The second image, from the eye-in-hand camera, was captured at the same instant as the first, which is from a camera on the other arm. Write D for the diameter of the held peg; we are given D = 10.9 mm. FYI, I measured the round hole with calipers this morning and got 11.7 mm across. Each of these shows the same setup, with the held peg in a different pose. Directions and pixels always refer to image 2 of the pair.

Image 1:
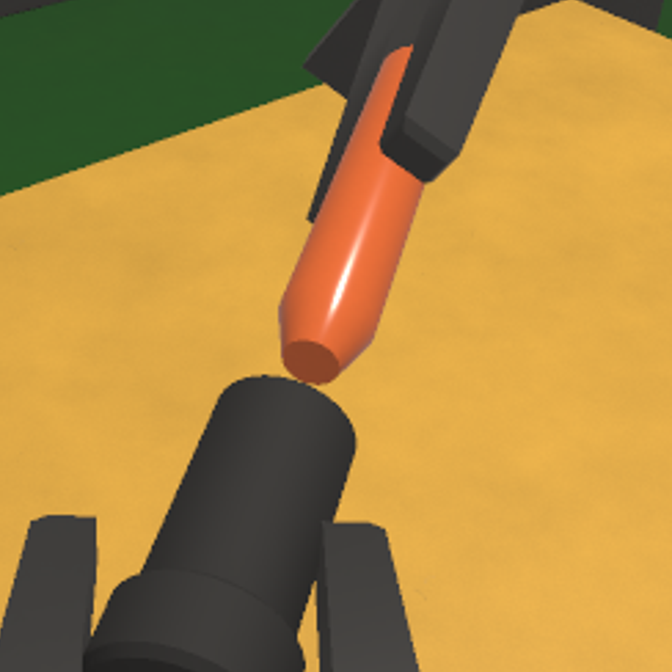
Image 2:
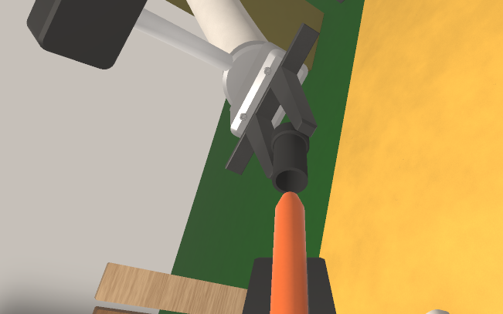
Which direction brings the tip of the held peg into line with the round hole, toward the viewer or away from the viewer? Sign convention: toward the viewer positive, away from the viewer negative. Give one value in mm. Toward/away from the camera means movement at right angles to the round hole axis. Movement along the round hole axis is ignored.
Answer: 0.0
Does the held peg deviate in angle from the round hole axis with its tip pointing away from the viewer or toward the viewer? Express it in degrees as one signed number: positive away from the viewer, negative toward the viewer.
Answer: 0
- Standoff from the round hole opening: 9.6 mm

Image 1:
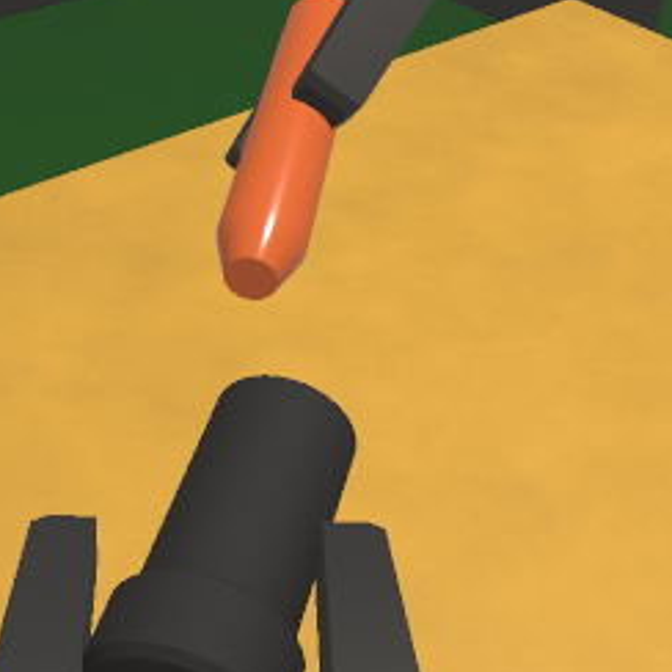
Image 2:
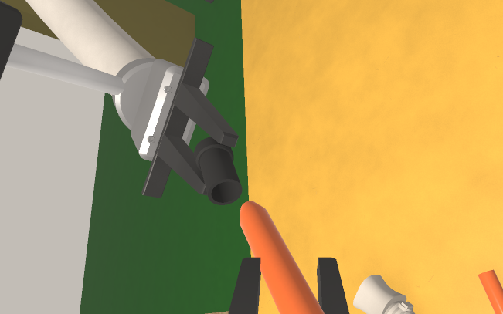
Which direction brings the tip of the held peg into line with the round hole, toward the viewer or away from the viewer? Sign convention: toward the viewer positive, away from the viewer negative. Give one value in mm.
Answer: -7.2
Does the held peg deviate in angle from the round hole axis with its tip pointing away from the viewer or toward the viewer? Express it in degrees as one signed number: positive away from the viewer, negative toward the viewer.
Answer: +5
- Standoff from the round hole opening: 20.5 mm

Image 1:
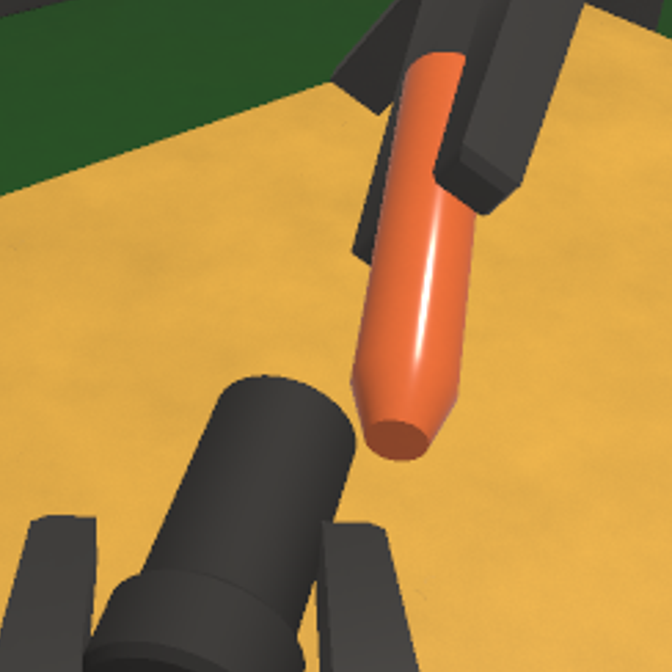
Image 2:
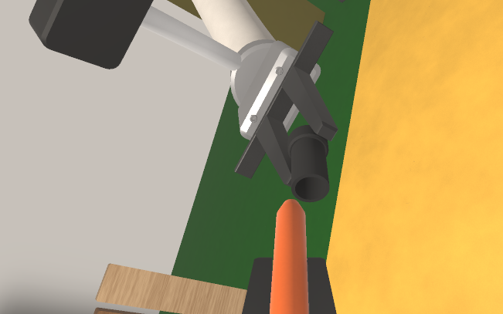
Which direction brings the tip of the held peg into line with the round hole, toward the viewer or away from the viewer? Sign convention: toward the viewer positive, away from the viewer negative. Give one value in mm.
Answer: +8.1
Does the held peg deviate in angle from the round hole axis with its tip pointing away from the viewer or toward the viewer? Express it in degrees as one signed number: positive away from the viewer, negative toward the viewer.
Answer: +8
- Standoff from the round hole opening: 0.6 mm

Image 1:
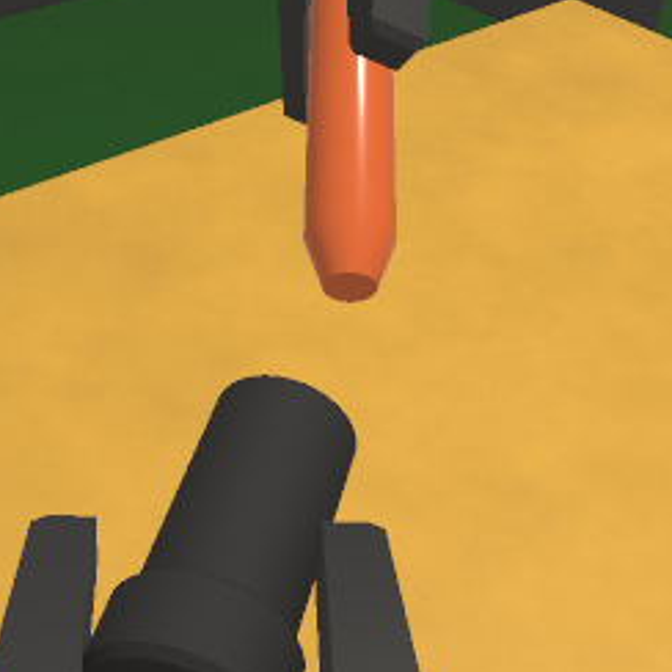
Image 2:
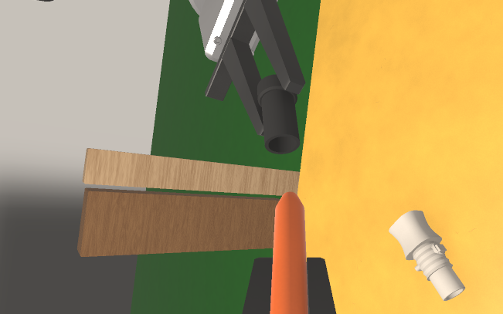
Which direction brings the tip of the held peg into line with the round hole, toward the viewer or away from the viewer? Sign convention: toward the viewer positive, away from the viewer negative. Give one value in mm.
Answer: +1.5
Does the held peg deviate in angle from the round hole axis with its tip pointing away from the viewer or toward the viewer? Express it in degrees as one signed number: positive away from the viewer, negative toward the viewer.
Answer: +21
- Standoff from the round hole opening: 23.8 mm
